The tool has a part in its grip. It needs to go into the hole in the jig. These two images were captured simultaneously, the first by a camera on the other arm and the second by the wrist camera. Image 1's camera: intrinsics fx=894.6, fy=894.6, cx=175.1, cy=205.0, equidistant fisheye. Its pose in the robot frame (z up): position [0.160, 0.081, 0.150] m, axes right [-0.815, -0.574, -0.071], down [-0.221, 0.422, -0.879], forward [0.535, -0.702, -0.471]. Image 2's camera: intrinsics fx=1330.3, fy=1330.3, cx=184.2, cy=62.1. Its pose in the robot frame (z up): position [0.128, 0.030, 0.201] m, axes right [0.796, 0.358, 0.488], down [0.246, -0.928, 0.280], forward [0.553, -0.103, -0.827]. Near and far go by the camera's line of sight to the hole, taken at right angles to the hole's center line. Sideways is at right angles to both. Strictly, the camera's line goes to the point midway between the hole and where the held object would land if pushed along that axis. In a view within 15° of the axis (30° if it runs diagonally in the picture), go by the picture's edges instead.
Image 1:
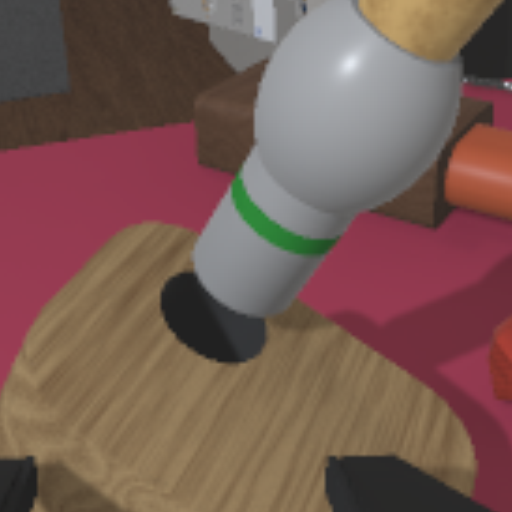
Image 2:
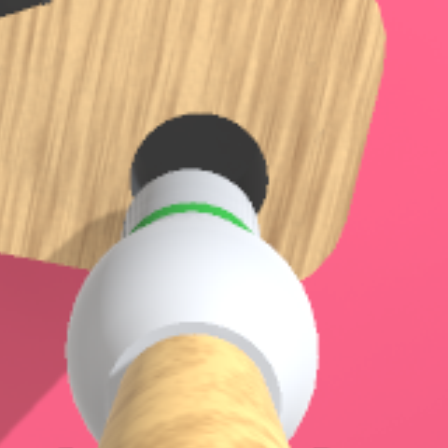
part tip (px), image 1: (242, 274)
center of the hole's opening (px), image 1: (214, 315)
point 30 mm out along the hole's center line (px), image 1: (327, 147)
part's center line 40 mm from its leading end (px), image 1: (403, 32)
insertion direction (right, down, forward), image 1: [-0.39, 0.69, 0.60]
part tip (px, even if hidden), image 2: (190, 232)
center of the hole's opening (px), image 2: (199, 180)
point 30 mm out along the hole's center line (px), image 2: (202, 278)
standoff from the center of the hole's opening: 4.5 mm
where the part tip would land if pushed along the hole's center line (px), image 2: (190, 219)
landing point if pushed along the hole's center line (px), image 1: (227, 296)
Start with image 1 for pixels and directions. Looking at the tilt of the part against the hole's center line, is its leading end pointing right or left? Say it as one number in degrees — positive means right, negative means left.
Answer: 0.0
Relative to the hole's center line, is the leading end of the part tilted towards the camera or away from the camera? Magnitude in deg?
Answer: 0.0 deg
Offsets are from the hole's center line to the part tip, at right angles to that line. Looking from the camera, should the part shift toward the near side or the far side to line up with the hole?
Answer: Near side
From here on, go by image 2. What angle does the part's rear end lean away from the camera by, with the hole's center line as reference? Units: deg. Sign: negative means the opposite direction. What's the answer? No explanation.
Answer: 0.0
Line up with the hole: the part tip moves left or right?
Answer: right
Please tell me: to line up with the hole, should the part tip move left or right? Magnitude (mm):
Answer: right, 1.0 mm
